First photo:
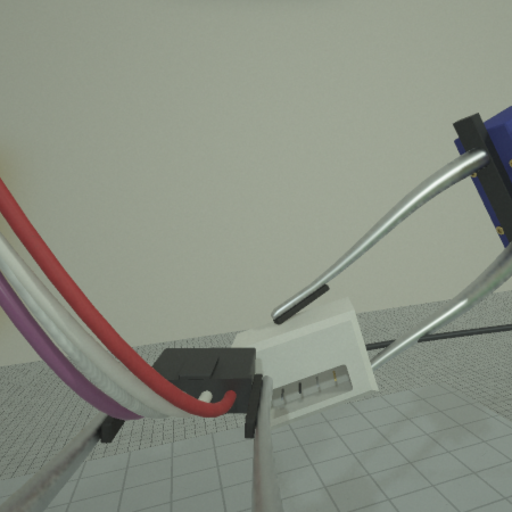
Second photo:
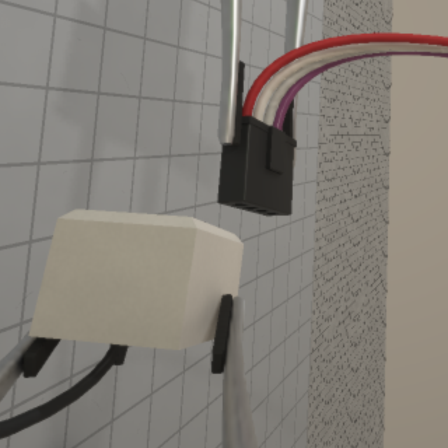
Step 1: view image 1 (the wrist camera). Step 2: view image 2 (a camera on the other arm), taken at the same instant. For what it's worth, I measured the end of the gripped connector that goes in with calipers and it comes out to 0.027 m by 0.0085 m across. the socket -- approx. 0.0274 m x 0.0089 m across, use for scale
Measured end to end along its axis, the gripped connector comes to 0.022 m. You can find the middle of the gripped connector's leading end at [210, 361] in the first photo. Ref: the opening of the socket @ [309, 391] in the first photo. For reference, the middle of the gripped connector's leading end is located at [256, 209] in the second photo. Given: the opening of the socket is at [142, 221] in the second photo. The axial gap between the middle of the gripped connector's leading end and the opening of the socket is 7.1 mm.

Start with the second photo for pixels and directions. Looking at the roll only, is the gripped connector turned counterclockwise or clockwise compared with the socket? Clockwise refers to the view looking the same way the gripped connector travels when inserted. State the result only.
clockwise
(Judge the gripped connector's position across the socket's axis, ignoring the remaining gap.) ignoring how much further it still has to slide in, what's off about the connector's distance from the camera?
it's too far
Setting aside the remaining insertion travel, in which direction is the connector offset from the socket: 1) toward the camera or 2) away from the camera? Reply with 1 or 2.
2
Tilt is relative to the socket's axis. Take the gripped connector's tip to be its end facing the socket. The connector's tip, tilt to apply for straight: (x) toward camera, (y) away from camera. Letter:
y
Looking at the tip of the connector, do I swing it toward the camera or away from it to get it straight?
Away
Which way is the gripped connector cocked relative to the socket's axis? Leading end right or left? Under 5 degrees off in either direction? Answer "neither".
neither
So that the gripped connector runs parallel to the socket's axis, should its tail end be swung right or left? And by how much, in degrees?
right, 3 degrees
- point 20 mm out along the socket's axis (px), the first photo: [310, 420]
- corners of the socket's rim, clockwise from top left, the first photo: [263, 392], [345, 363], [353, 389], [271, 419]
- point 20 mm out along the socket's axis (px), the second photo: [158, 136]
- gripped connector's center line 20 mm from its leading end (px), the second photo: [261, 136]
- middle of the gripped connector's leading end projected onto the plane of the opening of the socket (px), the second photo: [253, 237]
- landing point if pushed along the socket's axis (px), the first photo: [214, 353]
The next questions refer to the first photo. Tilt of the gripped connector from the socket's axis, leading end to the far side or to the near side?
near side
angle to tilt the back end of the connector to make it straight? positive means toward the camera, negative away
+3°
